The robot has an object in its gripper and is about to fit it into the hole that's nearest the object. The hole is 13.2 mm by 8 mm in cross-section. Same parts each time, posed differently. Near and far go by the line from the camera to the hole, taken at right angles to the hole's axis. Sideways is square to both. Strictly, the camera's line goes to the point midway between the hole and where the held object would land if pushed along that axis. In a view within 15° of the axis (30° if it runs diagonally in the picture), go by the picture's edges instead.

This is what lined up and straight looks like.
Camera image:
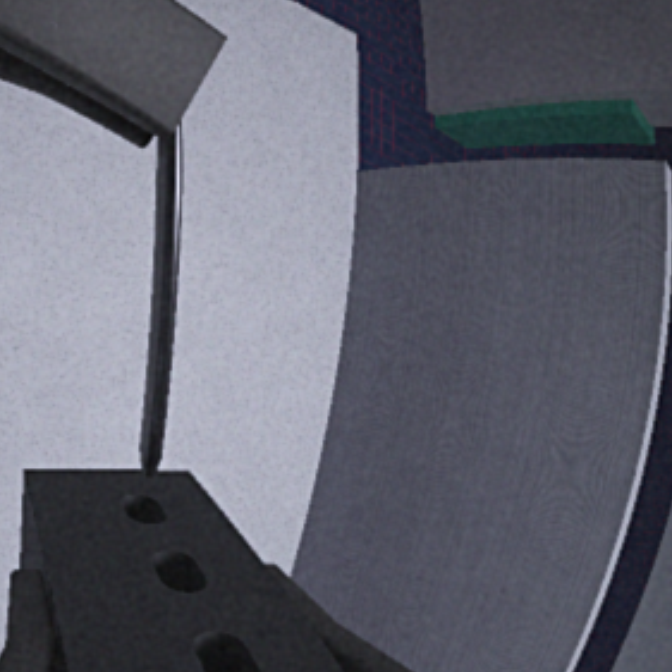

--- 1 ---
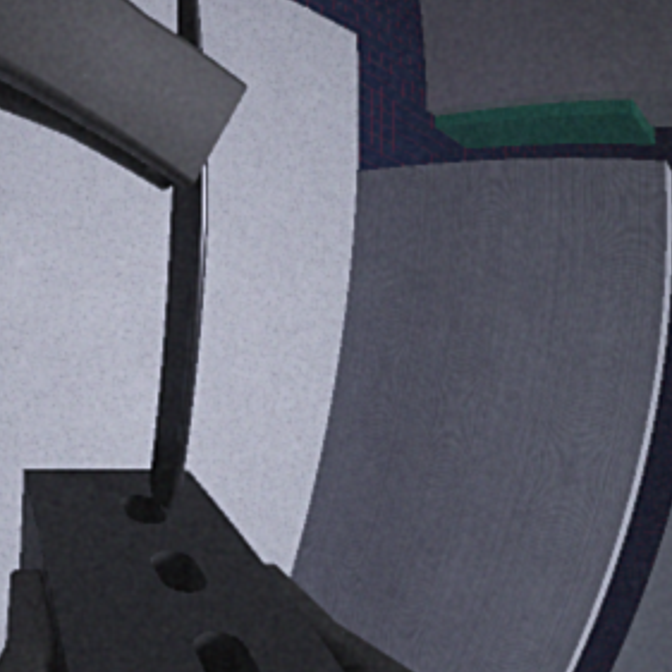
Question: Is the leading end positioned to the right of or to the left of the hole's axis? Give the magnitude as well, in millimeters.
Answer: right, 4 mm
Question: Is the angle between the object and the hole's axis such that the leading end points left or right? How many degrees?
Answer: 0°
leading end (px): [162, 503]

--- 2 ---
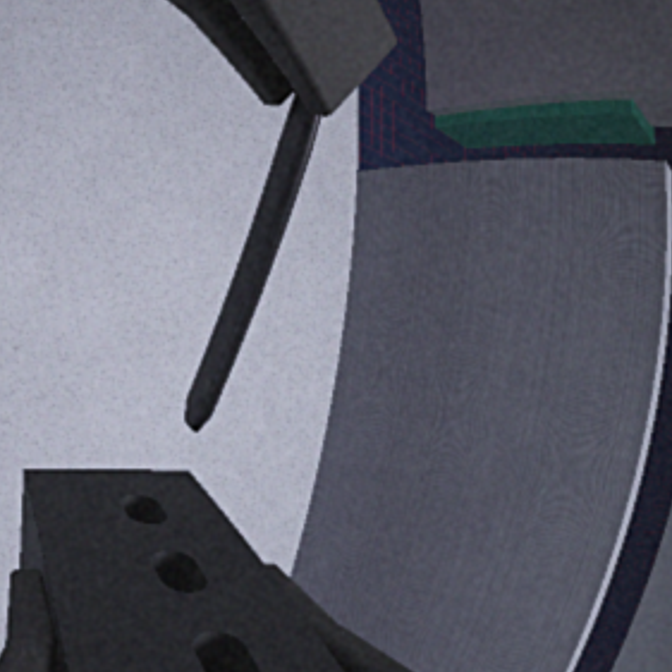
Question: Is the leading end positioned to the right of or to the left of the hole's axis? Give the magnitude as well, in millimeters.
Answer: right, 7 mm
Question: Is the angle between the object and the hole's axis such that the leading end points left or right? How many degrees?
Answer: left, 15°
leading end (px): [190, 425]

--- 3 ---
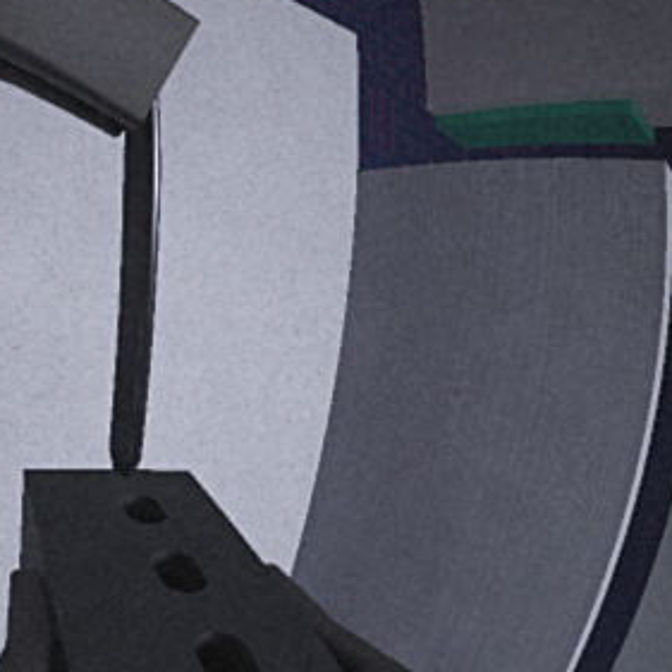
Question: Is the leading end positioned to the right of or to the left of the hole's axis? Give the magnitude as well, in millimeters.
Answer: left, 5 mm
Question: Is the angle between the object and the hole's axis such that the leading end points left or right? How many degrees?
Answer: 0°
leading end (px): [122, 473]

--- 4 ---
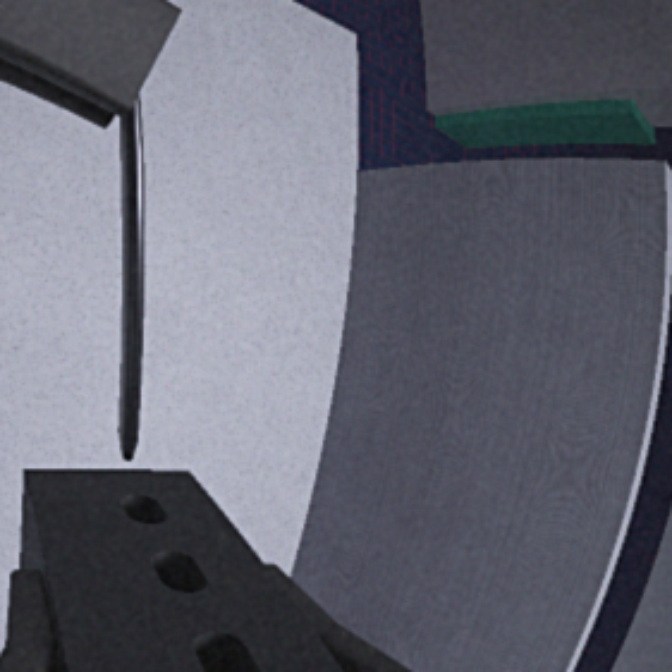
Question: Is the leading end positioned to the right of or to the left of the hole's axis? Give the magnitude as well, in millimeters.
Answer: left, 4 mm
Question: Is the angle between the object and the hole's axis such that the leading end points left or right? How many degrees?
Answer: right, 2°
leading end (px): [126, 456]

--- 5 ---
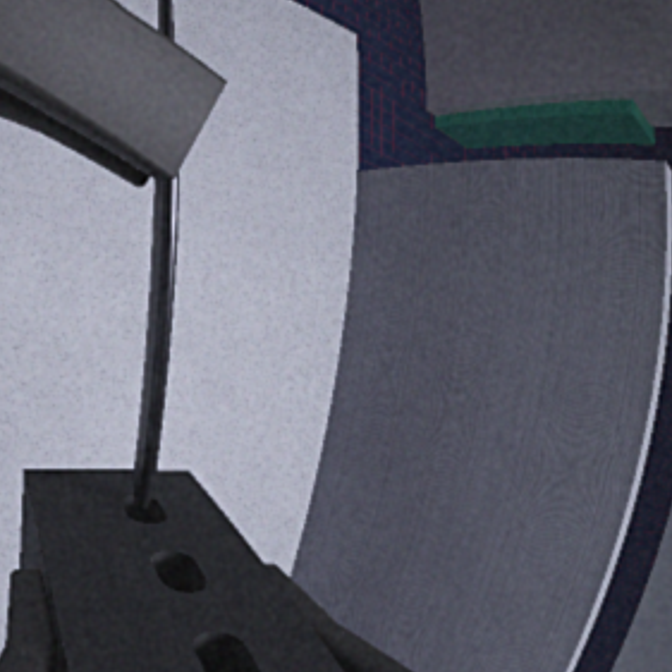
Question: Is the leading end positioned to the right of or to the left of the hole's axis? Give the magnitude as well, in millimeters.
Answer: left, 1 mm
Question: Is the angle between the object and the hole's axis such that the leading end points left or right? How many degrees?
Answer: 0°
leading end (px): [140, 502]

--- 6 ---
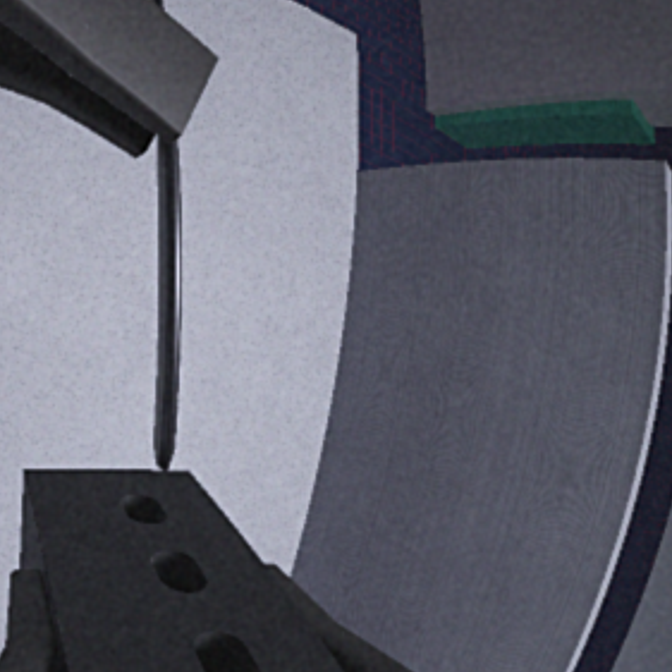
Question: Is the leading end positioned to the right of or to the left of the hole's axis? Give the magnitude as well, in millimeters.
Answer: right, 3 mm
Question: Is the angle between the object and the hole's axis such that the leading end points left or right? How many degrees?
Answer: right, 3°
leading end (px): [162, 466]

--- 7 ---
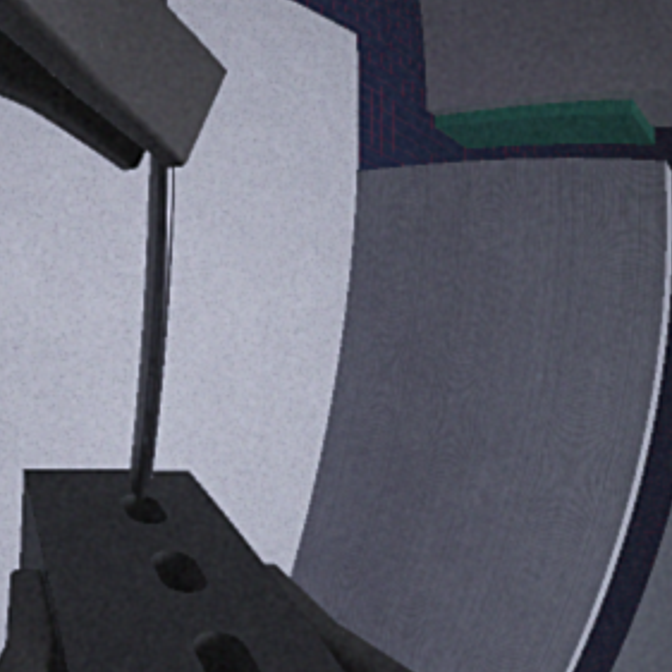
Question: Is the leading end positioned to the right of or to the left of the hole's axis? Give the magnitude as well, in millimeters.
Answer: left, 1 mm
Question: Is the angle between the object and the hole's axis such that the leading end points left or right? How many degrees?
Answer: 0°
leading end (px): [138, 493]
